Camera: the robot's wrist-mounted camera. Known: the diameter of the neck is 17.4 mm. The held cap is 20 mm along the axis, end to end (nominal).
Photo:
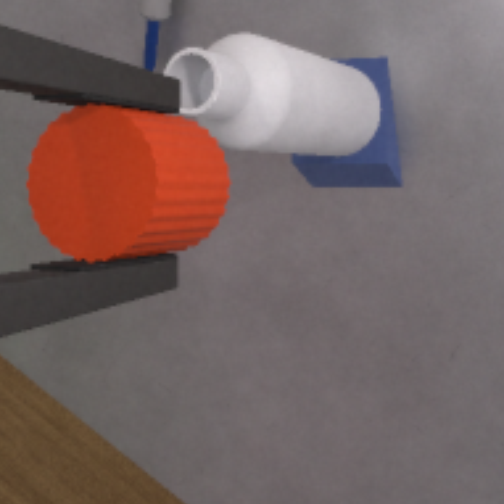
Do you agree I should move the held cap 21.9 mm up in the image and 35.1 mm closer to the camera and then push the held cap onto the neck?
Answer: No. That move goes the wrong way. Move the held cap 21.9 mm up in the image and 35.1 mm farther from the camera. Then push it straight on.
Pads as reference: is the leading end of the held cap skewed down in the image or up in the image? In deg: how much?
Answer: 0°
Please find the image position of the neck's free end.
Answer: (190, 81)
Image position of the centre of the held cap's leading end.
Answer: (170, 183)
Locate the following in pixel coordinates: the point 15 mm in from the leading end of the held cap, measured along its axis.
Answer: (112, 183)
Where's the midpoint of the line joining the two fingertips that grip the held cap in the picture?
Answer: (156, 183)
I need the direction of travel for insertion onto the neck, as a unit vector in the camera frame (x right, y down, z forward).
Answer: [0.31, 0.00, 0.95]
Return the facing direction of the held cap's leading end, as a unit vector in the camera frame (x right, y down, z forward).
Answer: [0.29, 0.01, 0.96]
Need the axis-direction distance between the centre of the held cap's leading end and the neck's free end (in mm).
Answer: 50.6 mm
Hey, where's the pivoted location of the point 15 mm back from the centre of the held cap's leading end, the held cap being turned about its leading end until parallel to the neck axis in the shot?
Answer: (110, 184)
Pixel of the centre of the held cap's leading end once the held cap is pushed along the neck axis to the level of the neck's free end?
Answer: (303, 182)
